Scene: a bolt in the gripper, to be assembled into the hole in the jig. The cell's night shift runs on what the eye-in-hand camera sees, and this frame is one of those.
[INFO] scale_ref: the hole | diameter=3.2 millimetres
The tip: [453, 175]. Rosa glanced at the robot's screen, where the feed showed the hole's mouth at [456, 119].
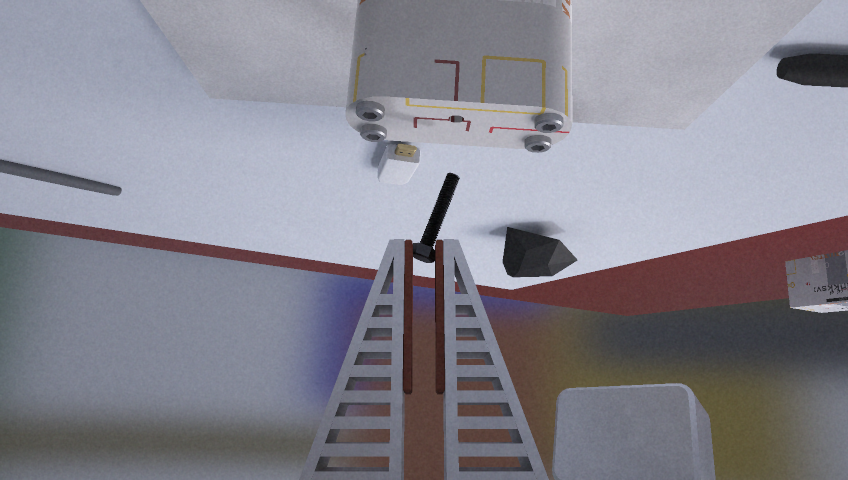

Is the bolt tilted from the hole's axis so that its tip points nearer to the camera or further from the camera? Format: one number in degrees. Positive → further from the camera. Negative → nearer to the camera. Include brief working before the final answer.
If it were straight, the bolt would be seen about 69° from end-on
It's seen about 68° from end-on
Its rear end leans 69 - 68 = 1° nearer to the camera, so its tip points further from the camera
Answer: 1
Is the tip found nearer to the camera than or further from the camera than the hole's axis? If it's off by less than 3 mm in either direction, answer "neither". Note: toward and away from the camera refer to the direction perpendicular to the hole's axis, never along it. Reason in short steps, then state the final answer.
Tip at [453, 175], hole at [456, 119]
Gap along the axis ≈ 10.0 mm
Pushed straight in, it lands at [455, 132]
Its miss has a component of 13.1 px further from the camera
Scale that way ≈ 2.18 px/mm
Offset = 13.1 / 2.18 = 6.0 mm
Answer: Further
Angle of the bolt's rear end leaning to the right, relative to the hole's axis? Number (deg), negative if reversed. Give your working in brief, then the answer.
Tip at [453, 175]
10 mm back along its center line: [436, 218]
If it were straight, that would be at [451, 221]
The difference has a component of 14.5 px to the left
At about 4.9 px/mm, that's 14.5 / 4.9 = 3.0 mm
Its rear end leans asin(3.0 / 10) = 17° that way, so its tip points to the right
Answer: -17
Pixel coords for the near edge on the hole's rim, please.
[456, 115]
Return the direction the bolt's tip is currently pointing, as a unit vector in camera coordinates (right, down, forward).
[0.36, -0.90, 0.25]
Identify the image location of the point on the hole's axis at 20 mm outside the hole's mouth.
[451, 213]
